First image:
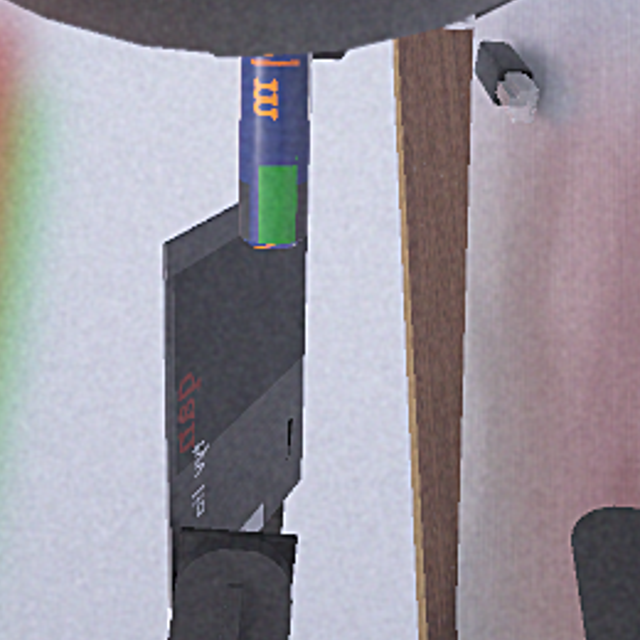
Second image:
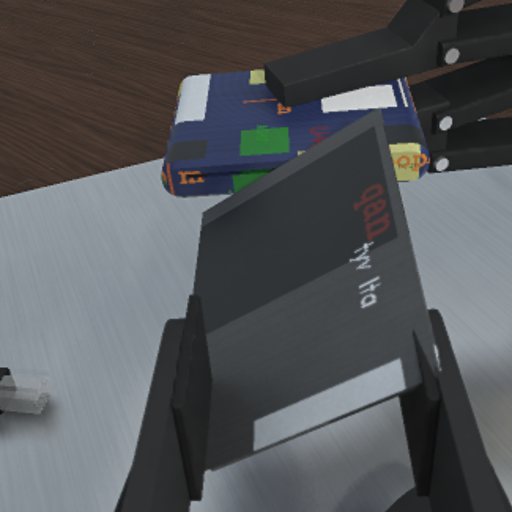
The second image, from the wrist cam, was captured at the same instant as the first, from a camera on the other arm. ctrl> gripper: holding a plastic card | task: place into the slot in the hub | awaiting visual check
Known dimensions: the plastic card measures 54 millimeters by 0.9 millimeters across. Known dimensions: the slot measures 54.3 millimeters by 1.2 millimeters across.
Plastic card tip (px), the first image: (245, 199)
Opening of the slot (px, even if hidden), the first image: (268, 177)
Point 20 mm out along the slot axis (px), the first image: (266, 266)
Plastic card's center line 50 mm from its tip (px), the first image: (244, 410)
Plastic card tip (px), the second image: (286, 163)
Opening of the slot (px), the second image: (287, 169)
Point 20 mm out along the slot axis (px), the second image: (289, 213)
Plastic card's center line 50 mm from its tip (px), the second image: (290, 294)
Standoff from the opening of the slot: 5 mm
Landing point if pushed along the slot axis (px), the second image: (286, 153)
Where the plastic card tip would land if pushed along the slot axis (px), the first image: (245, 177)
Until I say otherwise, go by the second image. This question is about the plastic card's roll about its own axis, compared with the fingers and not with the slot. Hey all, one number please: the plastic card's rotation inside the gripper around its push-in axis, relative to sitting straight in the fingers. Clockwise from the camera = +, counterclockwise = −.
-32°
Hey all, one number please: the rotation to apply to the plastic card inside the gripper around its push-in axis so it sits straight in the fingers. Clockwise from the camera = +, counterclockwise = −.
32°
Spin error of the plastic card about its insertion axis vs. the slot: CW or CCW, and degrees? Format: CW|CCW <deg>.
CCW 30
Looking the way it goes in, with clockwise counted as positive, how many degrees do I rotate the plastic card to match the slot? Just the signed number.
+30
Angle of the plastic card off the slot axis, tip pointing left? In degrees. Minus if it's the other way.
0
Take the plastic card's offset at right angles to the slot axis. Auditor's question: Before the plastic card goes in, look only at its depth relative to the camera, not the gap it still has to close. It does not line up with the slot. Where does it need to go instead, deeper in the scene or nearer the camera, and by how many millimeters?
Deeper in the scene, 5 mm
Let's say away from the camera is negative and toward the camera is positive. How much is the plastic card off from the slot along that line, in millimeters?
+5 mm
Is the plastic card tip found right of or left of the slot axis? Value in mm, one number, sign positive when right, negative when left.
0
